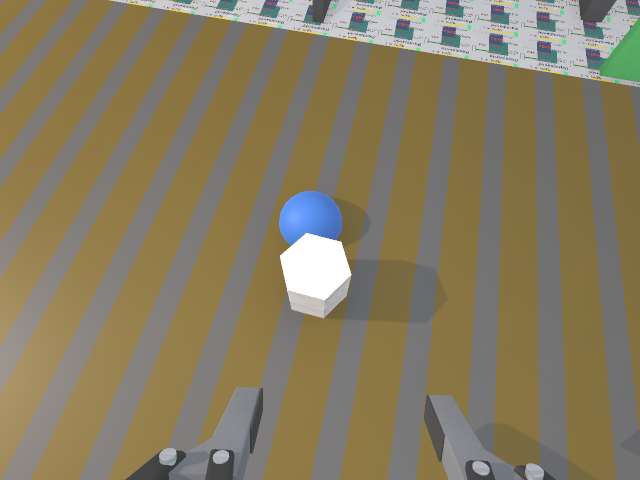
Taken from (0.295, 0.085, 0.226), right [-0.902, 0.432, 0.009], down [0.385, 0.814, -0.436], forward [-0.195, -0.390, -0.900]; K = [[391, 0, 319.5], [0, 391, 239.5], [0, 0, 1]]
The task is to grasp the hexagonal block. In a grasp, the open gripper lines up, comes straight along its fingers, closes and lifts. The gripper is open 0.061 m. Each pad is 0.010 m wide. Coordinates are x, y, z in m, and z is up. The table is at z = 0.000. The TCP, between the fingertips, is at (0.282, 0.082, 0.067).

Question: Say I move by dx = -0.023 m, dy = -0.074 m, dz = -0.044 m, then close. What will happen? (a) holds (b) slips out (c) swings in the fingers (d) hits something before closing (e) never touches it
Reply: a

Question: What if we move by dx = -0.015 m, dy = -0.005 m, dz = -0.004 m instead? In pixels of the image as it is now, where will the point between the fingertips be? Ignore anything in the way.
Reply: (369, 373)

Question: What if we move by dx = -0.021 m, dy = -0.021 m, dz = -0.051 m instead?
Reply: (354, 351)
